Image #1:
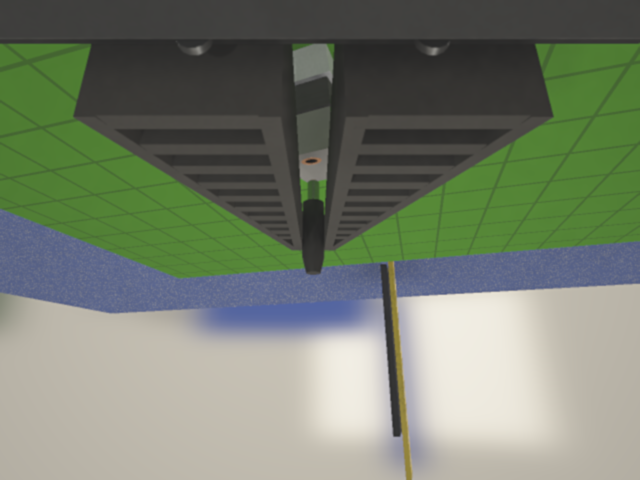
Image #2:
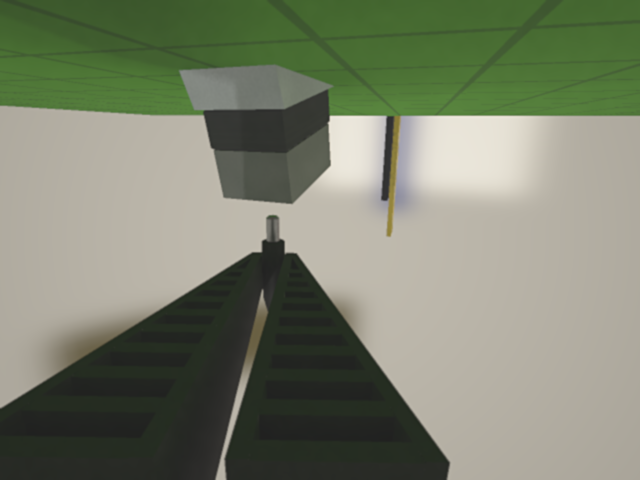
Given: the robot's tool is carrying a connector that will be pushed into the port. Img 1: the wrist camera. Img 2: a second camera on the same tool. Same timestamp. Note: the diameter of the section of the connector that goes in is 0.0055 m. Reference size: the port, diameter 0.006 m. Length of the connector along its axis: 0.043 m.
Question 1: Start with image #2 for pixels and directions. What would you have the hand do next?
Tilt the connector's tail end 7° right and 10° farther from the camera, pivoting on its leading end. Shift the connector 2 mm farther from the camera. Then guide it straight in.
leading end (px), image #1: [313, 181]
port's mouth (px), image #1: [311, 161]
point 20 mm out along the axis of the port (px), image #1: [315, 202]
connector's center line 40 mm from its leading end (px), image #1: [313, 265]
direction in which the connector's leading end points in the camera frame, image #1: [0.00, -0.95, 0.32]
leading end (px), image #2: [272, 215]
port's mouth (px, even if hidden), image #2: [269, 190]
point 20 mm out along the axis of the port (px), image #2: [276, 234]
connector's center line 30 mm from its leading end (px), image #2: [273, 283]
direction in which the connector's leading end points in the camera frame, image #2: [0.02, -0.95, -0.31]
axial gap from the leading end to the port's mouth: 10 mm
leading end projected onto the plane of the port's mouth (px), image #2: [269, 192]
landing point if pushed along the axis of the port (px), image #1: [311, 159]
